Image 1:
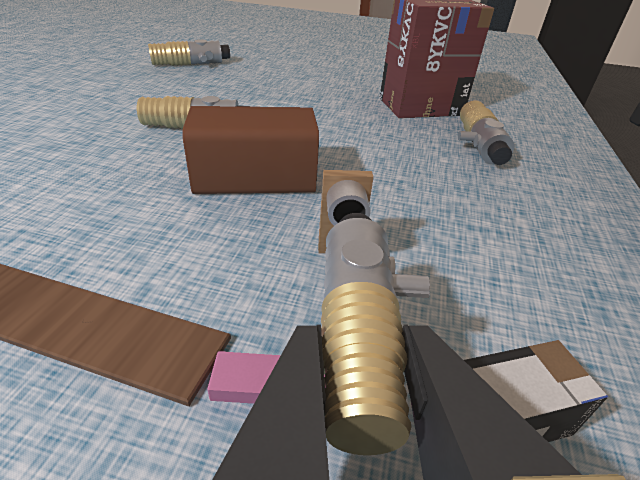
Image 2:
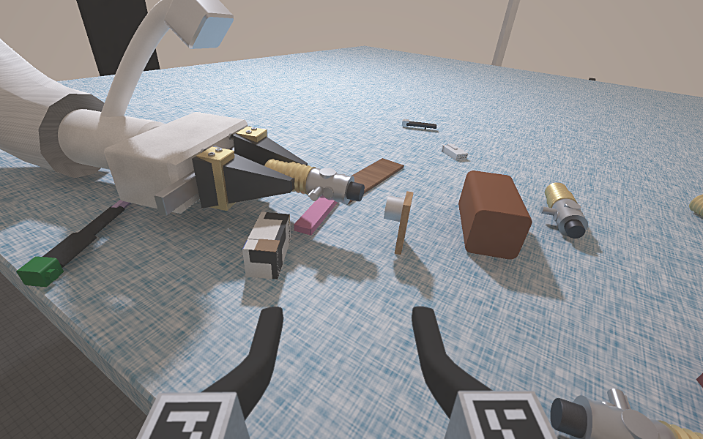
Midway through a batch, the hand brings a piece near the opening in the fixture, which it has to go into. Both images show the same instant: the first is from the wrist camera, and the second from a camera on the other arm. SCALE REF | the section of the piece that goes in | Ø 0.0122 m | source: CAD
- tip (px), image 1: (355, 226)
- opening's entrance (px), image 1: (349, 213)
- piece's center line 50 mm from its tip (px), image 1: (362, 349)
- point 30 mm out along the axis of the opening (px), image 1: (358, 266)
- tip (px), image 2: (361, 193)
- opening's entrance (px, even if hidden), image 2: (386, 207)
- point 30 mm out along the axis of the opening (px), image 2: (343, 198)
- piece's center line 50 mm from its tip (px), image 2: (295, 177)
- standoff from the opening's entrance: 18 mm
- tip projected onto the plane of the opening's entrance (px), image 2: (387, 198)
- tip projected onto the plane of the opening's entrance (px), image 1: (350, 198)
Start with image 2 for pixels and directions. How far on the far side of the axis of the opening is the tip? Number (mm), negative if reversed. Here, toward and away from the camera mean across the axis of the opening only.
-3
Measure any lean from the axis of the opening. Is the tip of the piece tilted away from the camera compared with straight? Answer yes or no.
no
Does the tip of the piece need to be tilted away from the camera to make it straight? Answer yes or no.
yes
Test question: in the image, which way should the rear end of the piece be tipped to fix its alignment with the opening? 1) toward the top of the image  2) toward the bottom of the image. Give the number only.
2
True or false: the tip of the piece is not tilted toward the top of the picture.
True
